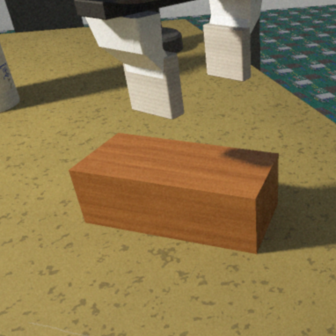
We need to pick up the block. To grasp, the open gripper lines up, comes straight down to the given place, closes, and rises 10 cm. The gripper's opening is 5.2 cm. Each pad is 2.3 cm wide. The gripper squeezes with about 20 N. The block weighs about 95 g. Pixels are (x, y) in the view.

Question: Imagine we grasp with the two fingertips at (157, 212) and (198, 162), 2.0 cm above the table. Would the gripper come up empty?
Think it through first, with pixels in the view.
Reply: Way in: clear.
The fingers overlap it by 1.5 cm from their tips.
Width at the pads: 4.5 cm
Once gripped, the pads press on it head-on.
Weight: about 95 g
Center of mass: (181, 188), 0.1 cm horizontally from the middle of where it's gripped
The pads can hold that.
Answer: No.
